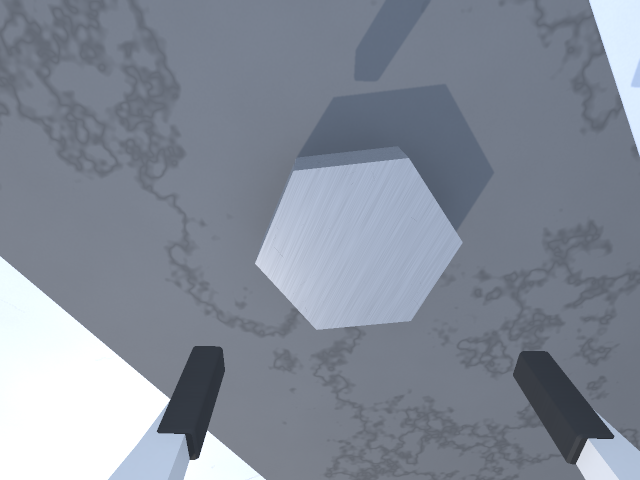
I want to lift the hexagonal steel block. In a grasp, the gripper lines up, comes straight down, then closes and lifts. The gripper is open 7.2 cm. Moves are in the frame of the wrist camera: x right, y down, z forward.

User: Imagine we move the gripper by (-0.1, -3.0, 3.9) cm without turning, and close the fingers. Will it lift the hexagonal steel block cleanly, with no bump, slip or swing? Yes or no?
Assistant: Yes

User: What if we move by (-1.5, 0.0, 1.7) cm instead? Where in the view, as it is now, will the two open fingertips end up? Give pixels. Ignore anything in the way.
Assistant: (186, 340) and (434, 344)

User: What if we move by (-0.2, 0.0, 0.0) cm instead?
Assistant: (215, 358) and (506, 363)

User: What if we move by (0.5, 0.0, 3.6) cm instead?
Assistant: (266, 325) and (476, 329)

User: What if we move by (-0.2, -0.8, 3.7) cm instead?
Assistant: (244, 301) and (453, 304)
